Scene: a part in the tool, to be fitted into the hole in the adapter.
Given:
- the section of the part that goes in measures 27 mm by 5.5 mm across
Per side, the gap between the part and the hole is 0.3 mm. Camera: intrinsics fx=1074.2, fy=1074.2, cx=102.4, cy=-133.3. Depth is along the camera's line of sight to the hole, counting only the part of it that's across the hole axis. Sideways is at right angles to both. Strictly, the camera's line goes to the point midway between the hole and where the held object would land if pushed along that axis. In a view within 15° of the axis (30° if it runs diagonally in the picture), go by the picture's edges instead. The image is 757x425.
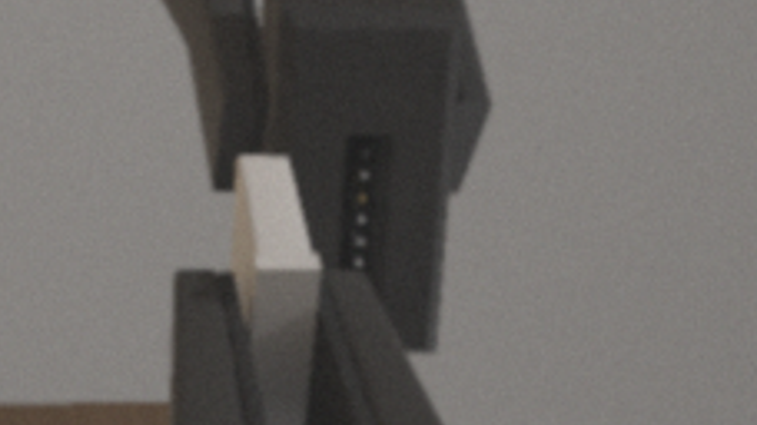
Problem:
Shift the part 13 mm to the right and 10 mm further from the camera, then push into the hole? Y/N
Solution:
No. Swing the part's rear end 4 degrees to the right and 9 degrees nearer to the camera, pivoting on its leading end. Then make that move, and push it straight in.
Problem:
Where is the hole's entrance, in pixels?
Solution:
x=363, y=236
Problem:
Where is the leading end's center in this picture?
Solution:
x=254, y=253
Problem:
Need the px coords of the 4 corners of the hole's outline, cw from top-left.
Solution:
x=345, y=133, x=395, y=134, x=381, y=335, x=333, y=334
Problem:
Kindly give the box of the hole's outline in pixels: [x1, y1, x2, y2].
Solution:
[333, 133, 395, 335]
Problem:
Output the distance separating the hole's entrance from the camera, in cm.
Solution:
14.8 cm
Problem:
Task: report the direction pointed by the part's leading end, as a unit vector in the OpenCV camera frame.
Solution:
[0.01, -0.35, 0.94]
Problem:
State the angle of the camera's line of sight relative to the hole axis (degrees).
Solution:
32 degrees
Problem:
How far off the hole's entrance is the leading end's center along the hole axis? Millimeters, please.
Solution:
12 mm
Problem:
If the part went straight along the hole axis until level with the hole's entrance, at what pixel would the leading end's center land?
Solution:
x=241, y=203
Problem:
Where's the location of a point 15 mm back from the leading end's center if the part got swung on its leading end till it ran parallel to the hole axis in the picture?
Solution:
x=276, y=333
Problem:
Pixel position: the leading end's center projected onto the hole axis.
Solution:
x=389, y=289
